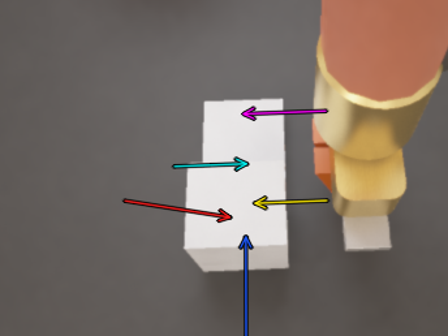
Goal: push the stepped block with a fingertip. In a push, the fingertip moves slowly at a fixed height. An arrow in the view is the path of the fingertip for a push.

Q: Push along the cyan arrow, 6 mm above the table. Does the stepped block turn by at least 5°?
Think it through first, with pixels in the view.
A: The push goes from (174, 166) to (246, 163).
In the view, it goes mostly right.
The center of mass is at (242, 198). Projected to the push's height, it's at (245, 207).
The push's line passes above the center of mass.
Pushing right, above the center of mass, turns it clockwise.
Answer: Yes.
